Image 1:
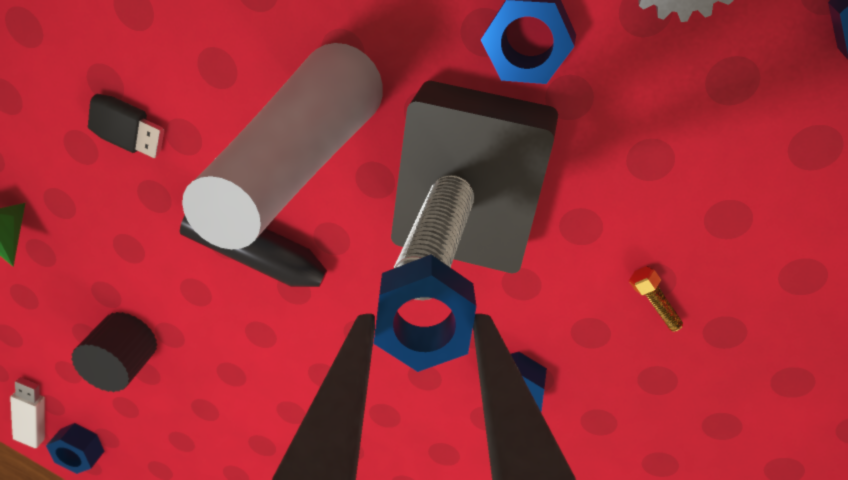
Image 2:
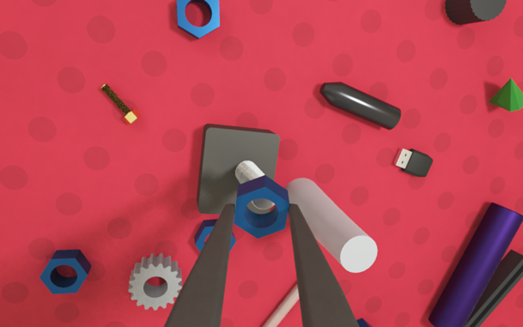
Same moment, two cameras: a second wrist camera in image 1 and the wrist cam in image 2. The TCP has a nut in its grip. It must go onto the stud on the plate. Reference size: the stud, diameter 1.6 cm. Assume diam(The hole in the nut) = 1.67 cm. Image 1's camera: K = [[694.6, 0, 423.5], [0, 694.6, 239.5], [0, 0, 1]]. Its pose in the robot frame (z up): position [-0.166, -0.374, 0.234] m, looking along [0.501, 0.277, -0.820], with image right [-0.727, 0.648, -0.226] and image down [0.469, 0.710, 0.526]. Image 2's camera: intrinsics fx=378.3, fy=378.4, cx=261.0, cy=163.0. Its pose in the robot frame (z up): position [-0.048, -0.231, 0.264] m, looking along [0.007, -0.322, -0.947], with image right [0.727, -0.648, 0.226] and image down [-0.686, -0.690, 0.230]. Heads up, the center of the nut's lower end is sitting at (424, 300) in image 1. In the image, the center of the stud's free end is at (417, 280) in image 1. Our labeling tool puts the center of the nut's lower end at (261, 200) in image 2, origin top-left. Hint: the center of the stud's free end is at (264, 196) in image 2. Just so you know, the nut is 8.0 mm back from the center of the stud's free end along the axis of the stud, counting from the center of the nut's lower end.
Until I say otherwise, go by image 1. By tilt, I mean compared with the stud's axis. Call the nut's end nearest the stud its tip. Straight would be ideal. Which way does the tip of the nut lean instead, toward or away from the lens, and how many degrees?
Away from the lens, 13°

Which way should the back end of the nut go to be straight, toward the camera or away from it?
Away from the camera, by 13°.

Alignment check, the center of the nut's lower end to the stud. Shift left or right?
left

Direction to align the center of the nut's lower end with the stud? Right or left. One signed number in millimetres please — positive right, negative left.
-4.0

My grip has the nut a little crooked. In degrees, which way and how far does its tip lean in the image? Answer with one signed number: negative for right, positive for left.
9°
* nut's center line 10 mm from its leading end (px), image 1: (424, 318)
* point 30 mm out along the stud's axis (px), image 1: (390, 346)
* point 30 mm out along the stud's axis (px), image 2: (279, 216)
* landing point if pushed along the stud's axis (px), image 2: (257, 195)
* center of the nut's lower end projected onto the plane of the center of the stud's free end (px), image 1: (430, 284)

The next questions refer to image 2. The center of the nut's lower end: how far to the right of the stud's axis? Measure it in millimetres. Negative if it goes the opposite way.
-3.9
